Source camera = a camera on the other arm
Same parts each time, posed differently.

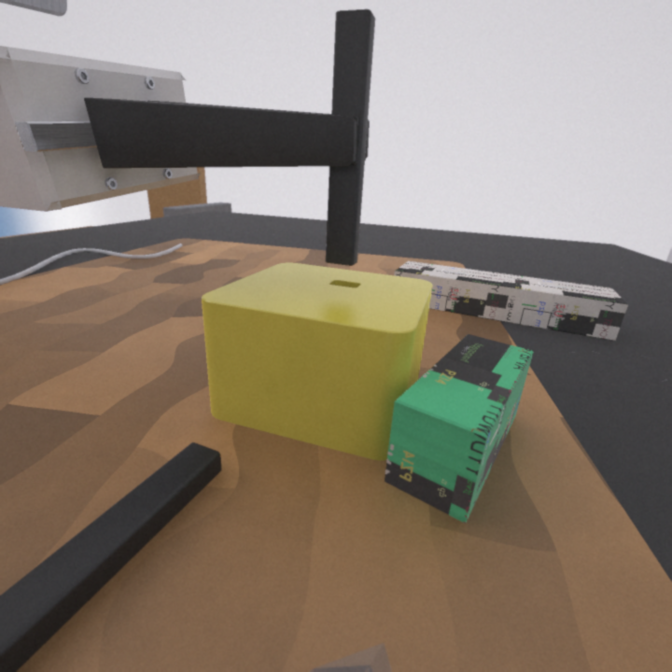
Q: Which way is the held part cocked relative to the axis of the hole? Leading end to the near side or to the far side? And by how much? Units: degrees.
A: 0°
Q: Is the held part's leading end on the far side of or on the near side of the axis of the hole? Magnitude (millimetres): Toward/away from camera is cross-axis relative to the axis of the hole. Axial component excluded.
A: 4.1 mm to the near side
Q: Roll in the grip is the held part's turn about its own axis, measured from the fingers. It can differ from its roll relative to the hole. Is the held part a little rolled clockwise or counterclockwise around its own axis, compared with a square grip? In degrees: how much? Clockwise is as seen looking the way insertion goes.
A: 0°
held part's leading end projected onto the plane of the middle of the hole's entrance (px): (340, 285)
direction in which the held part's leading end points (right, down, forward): [-0.06, 0.92, 0.38]

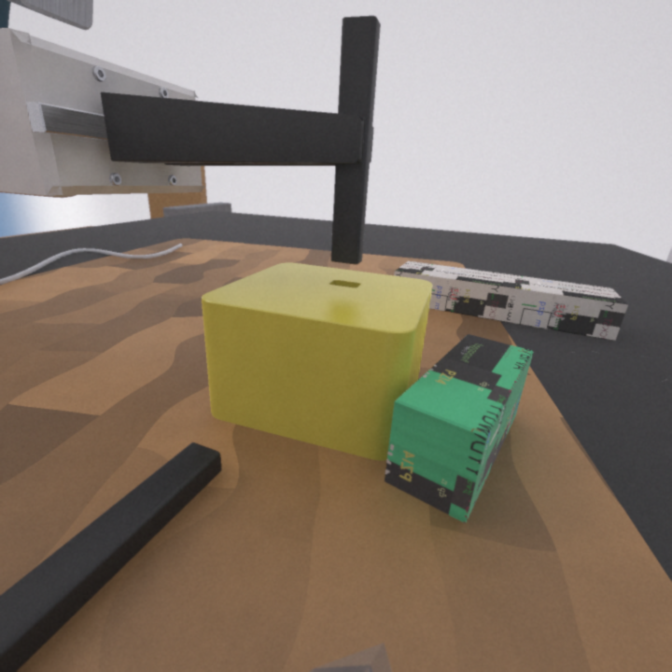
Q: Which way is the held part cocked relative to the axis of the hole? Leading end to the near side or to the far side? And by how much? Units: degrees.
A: 0°
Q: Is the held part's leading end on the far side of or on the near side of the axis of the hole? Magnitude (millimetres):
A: 0.0 mm
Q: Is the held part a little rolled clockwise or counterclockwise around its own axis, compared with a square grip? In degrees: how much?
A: 0°
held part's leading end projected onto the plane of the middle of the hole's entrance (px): (345, 283)
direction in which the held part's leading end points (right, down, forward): [-0.06, 0.92, 0.38]
